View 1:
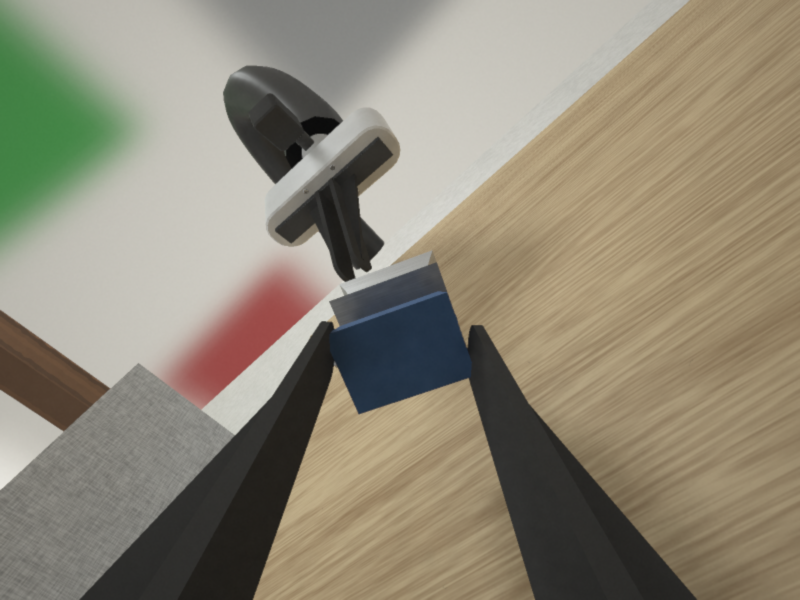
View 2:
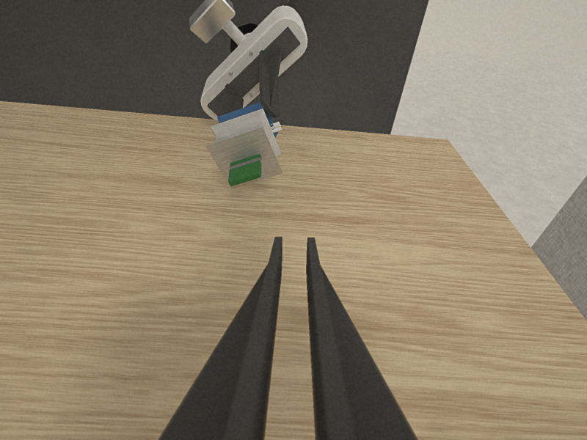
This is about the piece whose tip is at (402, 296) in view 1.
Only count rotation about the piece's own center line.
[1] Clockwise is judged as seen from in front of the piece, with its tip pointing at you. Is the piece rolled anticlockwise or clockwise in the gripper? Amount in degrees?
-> Clockwise, 22°

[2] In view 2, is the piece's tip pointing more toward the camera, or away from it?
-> Toward
